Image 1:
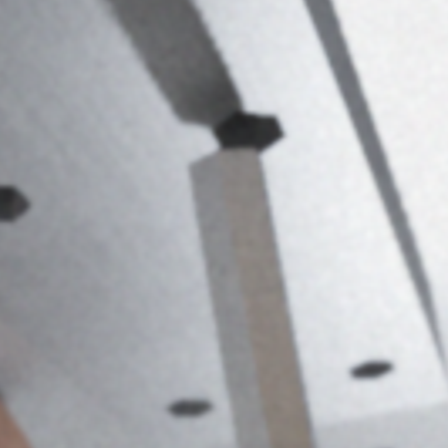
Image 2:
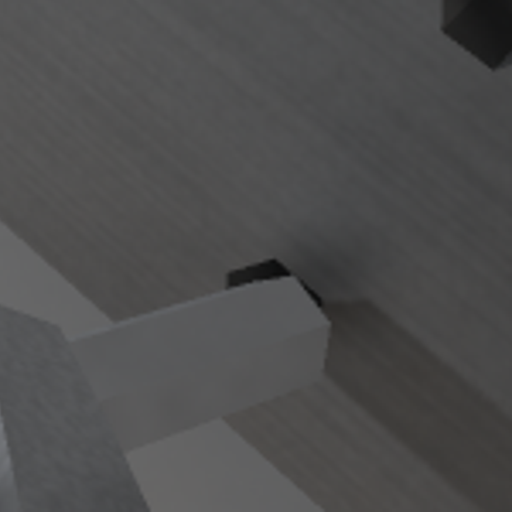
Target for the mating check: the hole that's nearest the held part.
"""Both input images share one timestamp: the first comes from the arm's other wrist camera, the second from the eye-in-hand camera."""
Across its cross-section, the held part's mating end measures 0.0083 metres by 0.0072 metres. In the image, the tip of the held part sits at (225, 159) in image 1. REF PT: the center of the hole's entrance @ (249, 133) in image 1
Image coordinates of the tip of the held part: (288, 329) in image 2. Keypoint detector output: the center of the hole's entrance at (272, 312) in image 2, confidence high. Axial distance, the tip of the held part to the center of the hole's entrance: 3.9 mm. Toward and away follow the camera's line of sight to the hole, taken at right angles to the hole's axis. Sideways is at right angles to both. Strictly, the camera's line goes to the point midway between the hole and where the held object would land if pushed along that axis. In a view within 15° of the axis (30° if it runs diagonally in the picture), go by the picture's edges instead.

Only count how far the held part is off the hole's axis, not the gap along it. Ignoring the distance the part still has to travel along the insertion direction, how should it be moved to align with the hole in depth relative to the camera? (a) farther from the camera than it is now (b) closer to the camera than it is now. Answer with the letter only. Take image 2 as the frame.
a
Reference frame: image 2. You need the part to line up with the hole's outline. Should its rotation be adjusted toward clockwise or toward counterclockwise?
It should be adjusted toward counterclockwise.
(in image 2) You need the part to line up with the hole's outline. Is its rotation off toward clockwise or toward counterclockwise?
It's off toward clockwise.
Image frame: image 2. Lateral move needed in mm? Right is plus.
-2 mm
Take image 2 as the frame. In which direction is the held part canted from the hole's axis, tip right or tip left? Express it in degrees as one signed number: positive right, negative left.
+18
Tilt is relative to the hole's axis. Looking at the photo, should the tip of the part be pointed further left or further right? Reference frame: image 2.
It should be pointed further left.
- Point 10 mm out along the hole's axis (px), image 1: (256, 211)
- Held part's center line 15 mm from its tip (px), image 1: (250, 299)
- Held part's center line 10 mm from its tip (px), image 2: (199, 358)
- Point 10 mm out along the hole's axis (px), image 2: (219, 372)
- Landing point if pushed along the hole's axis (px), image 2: (308, 306)
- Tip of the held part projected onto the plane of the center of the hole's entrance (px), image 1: (222, 130)
